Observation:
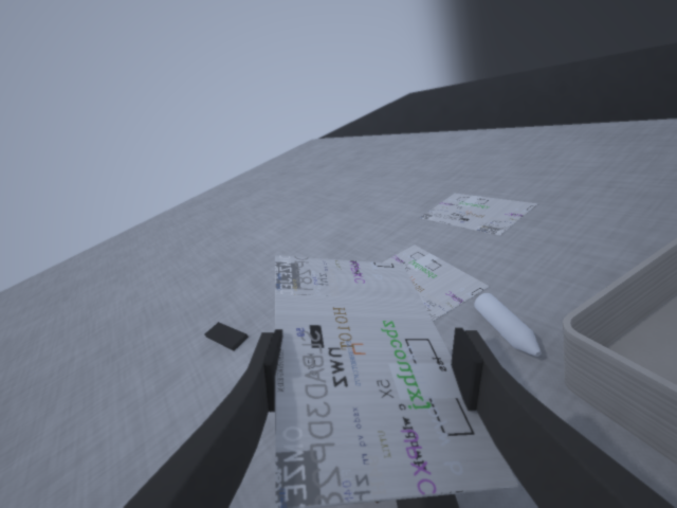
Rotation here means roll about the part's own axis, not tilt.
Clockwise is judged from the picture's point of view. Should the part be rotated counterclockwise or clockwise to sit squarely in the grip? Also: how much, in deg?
counterclockwise, 12°
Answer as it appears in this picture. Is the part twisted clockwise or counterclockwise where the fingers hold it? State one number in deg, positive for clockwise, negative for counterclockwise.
12
